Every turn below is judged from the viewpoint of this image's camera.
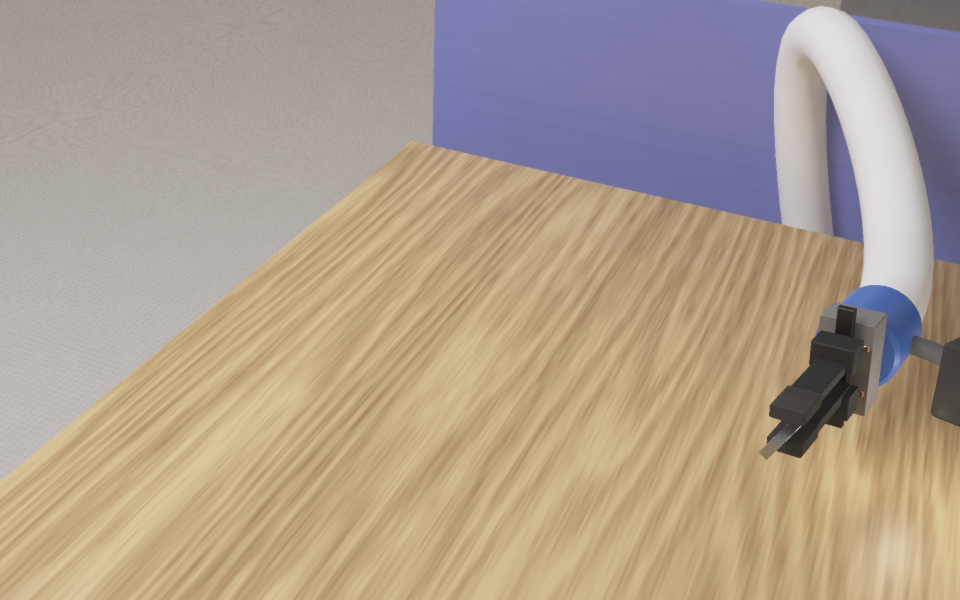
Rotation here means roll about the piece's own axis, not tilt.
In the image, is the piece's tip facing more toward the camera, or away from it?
toward
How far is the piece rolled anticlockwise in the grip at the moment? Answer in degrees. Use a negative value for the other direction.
-32
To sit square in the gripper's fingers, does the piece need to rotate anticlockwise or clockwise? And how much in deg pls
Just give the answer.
32° anticlockwise
